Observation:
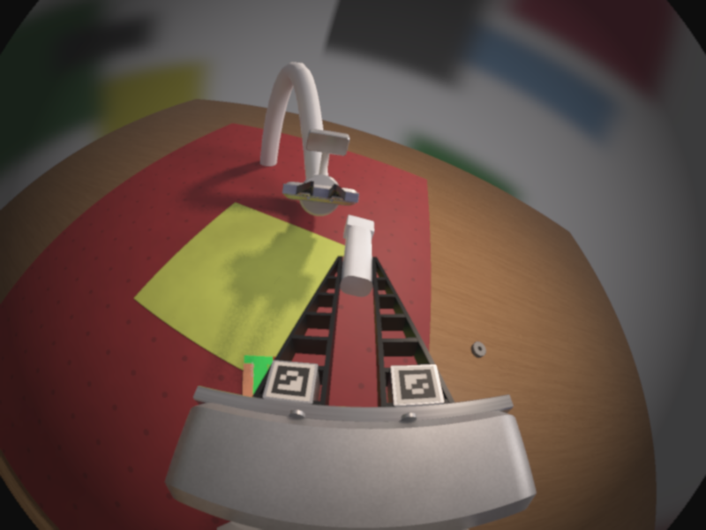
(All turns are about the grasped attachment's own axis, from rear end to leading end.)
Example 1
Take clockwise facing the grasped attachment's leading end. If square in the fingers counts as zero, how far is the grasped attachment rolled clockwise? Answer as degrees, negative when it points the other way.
-15

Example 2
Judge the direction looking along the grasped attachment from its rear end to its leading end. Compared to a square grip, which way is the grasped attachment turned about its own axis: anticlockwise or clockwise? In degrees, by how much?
clockwise, 15 deg

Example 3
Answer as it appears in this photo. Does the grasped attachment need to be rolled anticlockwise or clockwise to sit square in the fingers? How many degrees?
anticlockwise, 15 deg

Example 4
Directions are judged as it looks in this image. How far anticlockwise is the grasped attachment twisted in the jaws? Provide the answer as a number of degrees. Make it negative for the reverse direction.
-15
